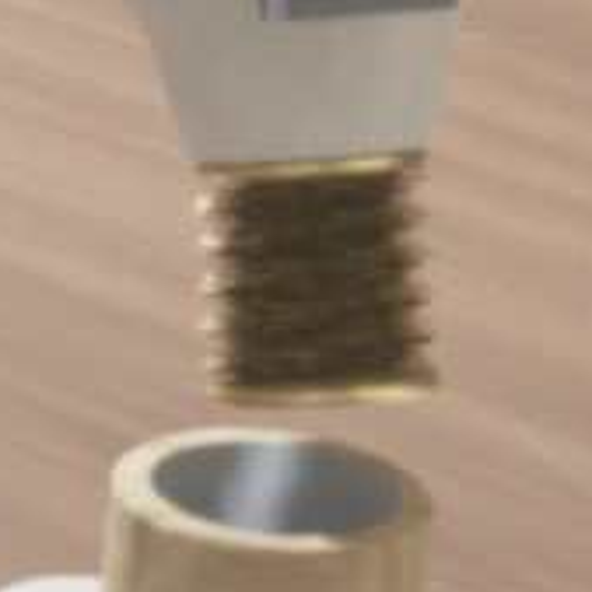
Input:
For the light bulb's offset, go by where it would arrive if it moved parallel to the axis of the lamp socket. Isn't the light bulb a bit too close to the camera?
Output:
No
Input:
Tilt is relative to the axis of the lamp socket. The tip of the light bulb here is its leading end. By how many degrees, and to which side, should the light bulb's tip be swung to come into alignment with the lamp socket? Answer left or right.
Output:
10 degrees, left
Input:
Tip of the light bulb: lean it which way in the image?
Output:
Left
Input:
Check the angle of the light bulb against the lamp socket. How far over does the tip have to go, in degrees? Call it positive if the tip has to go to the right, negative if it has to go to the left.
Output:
-10°
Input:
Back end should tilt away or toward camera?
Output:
toward
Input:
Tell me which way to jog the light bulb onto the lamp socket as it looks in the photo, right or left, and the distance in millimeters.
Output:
Left, 3 millimeters
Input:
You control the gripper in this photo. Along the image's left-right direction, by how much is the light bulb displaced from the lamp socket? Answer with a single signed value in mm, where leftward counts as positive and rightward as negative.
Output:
-3 mm
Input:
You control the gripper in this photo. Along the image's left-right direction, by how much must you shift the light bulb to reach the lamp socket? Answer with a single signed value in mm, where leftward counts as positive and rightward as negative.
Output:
+3 mm
